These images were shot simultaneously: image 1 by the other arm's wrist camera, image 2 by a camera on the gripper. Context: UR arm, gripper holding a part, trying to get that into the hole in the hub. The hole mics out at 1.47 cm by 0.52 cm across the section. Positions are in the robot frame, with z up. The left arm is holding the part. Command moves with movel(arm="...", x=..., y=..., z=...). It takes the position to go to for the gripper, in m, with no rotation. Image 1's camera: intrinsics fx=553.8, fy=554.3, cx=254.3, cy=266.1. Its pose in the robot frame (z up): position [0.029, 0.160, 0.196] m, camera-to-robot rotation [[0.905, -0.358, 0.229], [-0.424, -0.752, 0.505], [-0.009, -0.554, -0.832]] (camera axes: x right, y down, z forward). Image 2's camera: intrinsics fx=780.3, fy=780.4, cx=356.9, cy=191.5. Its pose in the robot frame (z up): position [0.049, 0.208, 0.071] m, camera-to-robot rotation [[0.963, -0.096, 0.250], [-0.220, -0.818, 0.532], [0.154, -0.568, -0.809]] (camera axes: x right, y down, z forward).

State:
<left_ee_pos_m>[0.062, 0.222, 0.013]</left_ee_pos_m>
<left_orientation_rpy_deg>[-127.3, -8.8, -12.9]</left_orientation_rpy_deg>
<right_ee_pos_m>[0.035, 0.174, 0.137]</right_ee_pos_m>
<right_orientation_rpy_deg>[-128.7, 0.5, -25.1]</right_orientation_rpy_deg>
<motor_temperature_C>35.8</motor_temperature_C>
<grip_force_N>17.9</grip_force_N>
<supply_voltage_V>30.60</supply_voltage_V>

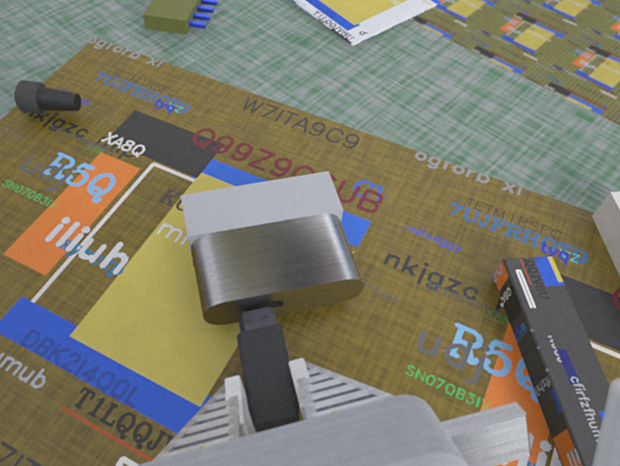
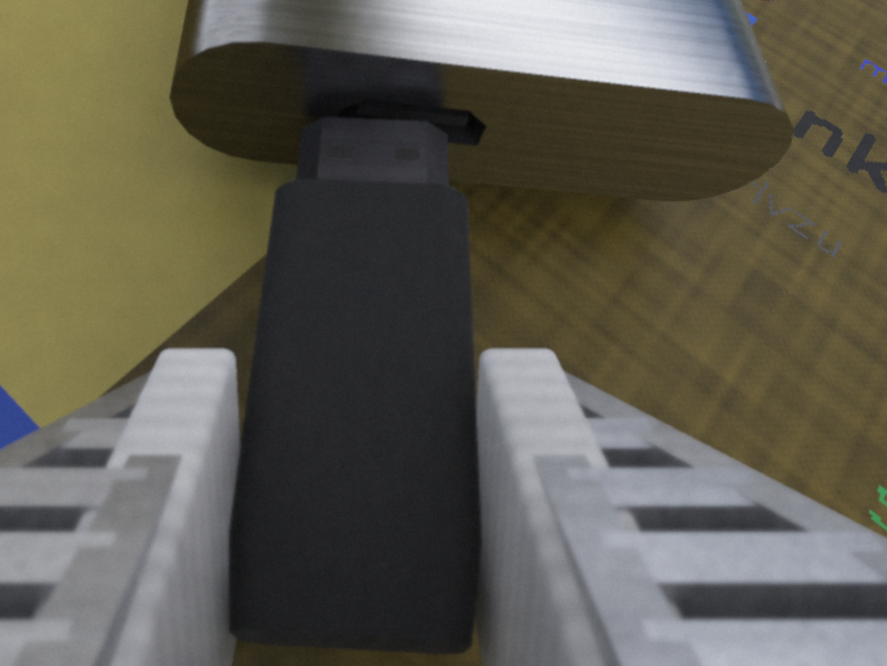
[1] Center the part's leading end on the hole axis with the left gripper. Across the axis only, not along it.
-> movel(arm="left", x=0.066, y=0.221, z=0.013)
